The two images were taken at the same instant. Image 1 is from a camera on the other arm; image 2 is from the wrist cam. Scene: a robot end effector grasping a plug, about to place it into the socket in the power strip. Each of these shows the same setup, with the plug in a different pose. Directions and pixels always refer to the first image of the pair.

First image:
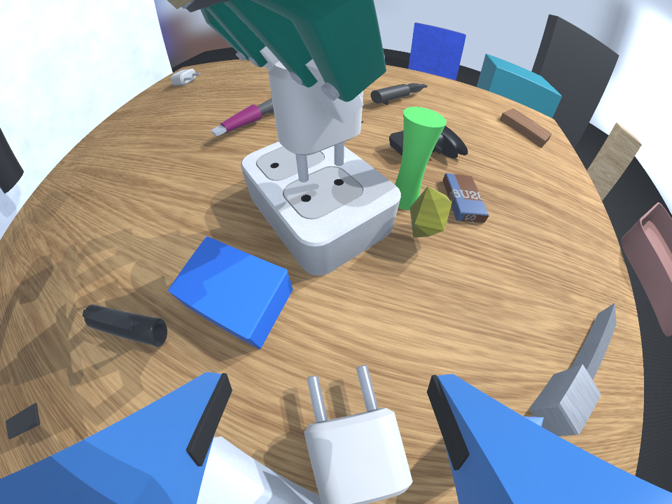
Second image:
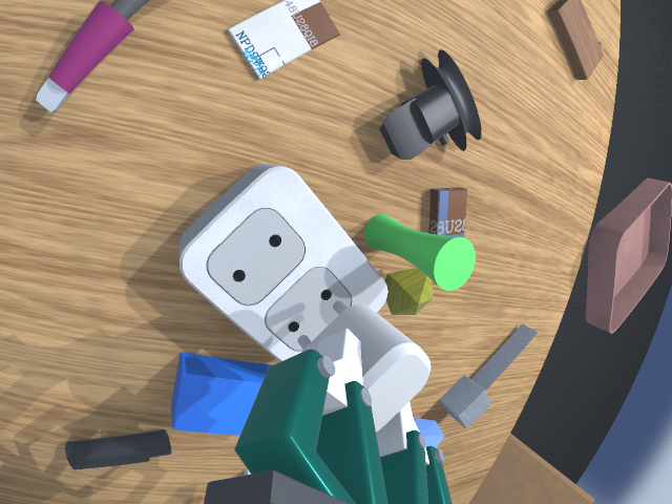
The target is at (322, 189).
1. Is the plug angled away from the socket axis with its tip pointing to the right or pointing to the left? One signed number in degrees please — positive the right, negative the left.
0.0

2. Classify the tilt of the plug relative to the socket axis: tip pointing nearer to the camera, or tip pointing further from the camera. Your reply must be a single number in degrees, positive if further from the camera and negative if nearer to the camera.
0.0

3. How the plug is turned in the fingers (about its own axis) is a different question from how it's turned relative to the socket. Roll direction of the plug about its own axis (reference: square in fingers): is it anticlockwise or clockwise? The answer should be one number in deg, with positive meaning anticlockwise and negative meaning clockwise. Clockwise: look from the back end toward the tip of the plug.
0.0

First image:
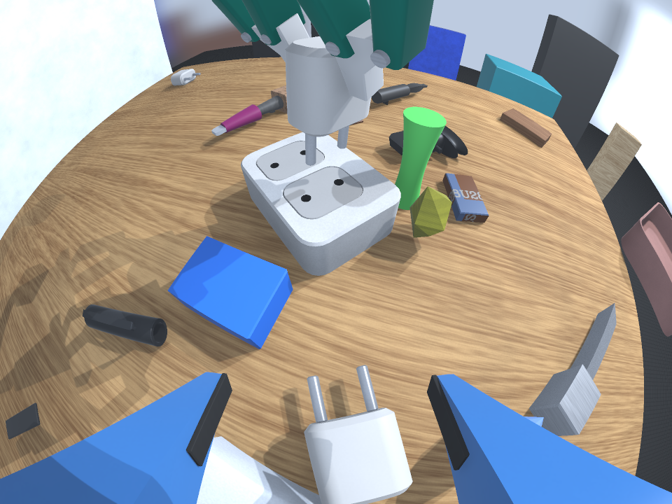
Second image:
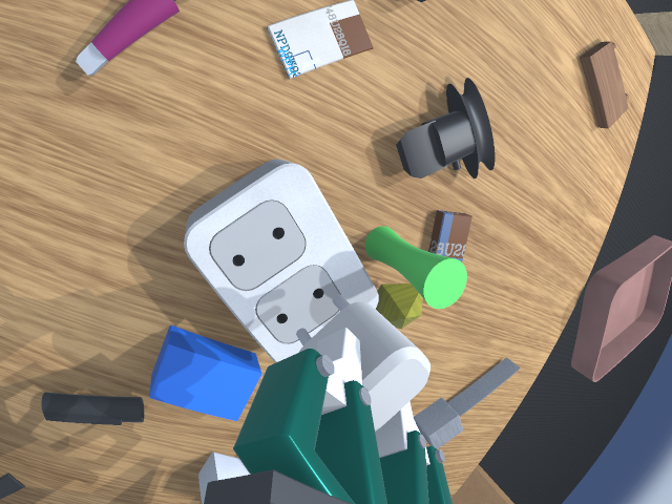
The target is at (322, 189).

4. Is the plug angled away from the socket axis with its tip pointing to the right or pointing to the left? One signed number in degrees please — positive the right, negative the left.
-3.9

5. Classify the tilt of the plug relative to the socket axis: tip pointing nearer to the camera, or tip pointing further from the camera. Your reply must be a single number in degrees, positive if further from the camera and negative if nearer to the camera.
2.0

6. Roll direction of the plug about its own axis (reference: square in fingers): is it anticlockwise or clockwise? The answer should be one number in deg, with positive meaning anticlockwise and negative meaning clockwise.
0.1

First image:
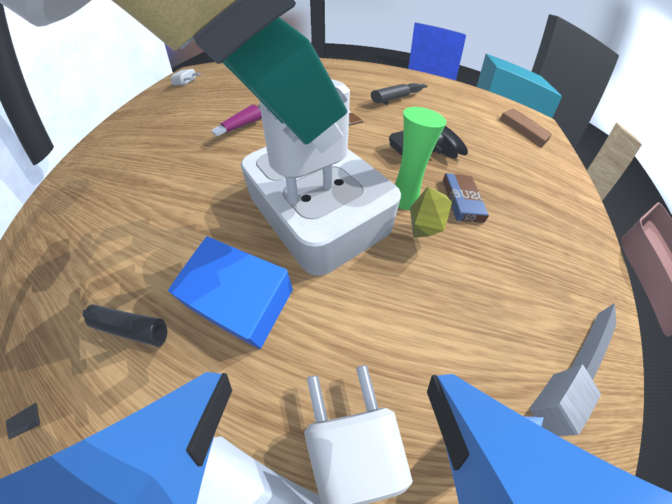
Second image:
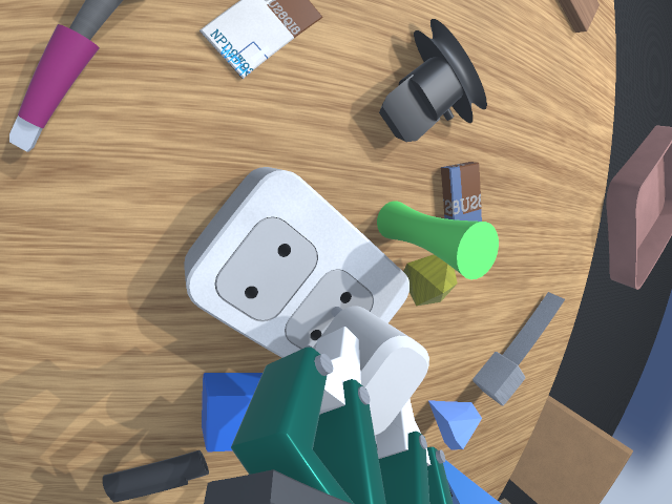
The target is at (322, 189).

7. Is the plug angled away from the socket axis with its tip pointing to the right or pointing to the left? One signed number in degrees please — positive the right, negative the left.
-1.0

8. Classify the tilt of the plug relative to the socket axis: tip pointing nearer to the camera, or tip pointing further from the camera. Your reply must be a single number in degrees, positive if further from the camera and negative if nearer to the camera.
-5.7

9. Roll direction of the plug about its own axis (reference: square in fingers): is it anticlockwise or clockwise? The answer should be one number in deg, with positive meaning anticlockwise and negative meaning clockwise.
9.3

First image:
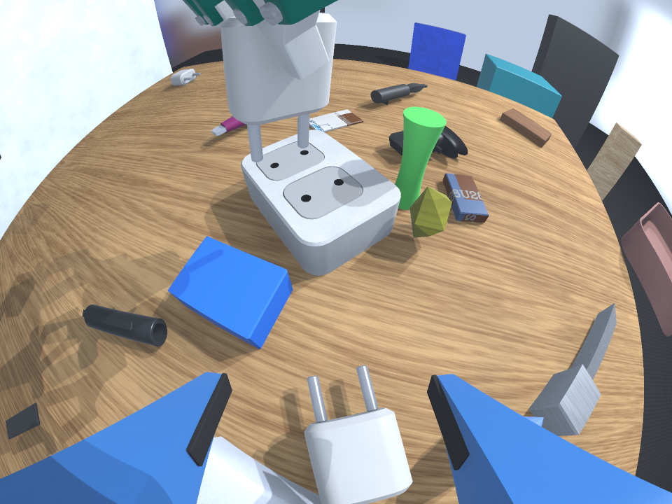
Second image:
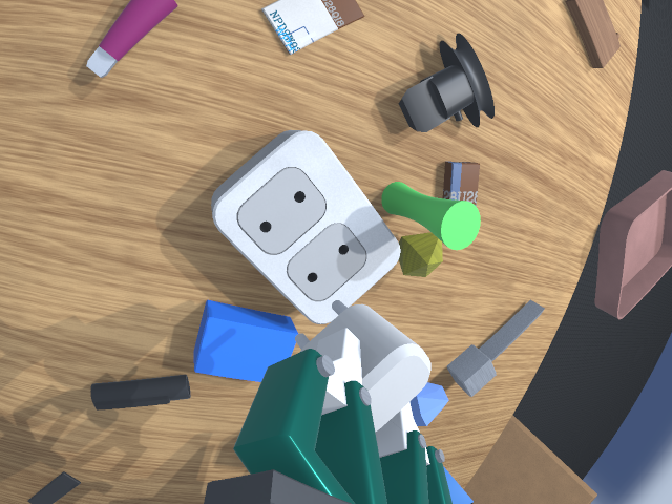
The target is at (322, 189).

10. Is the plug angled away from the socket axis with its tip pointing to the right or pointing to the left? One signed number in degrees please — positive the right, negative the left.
-5.6

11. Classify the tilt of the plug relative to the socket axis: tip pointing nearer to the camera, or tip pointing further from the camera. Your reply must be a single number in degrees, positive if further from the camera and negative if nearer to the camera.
-1.2

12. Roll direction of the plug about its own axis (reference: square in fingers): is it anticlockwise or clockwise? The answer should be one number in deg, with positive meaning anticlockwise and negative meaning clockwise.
-3.1

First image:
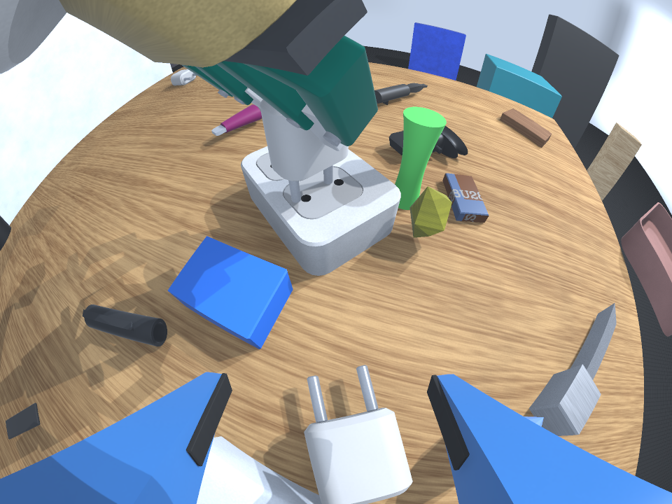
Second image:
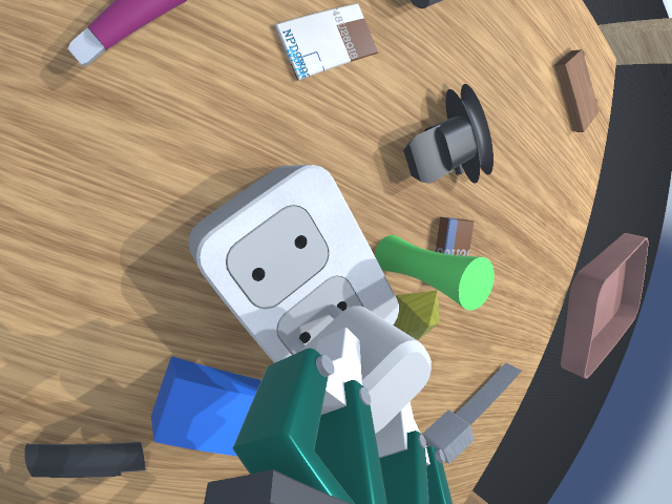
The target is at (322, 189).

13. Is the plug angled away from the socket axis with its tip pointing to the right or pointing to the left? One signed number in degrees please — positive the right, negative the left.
-0.5

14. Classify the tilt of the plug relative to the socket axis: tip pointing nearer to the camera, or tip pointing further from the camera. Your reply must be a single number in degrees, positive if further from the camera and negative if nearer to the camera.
1.5

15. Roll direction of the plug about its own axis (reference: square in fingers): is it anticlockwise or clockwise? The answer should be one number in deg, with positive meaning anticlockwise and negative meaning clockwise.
-5.3

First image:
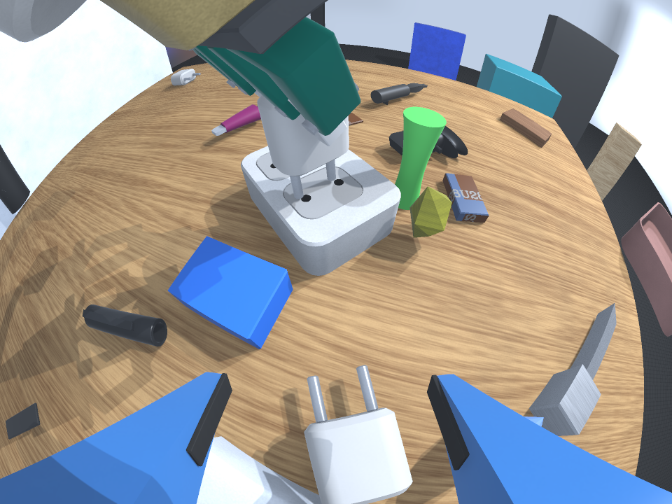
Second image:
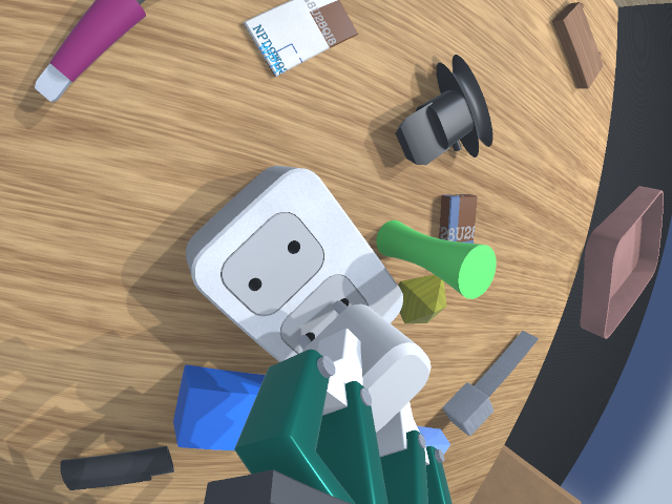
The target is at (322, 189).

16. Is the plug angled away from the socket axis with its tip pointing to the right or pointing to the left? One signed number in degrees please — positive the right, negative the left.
2.9

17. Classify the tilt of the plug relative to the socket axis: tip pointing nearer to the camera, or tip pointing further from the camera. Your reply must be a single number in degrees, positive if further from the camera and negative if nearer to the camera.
0.0

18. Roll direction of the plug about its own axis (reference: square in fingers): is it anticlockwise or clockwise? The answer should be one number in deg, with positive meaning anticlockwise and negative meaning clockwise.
0.0
